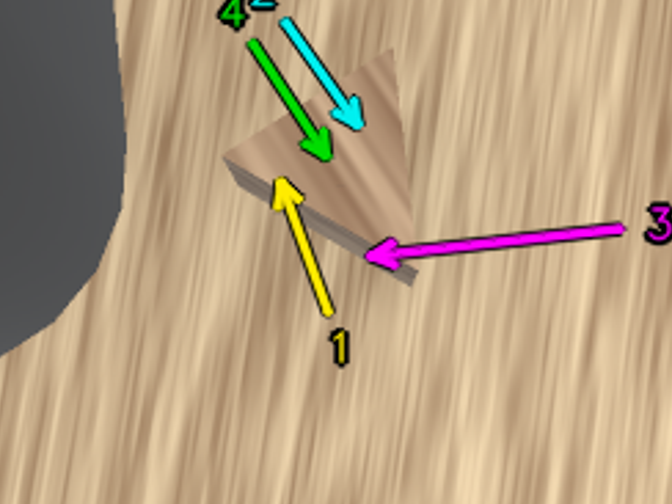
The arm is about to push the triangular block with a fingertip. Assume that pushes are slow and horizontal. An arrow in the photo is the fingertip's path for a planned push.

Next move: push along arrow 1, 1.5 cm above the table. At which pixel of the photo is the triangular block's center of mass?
(345, 173)

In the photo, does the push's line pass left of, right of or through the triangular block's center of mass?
Left of it

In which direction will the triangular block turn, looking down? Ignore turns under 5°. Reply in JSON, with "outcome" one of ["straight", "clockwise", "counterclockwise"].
{"outcome": "clockwise"}
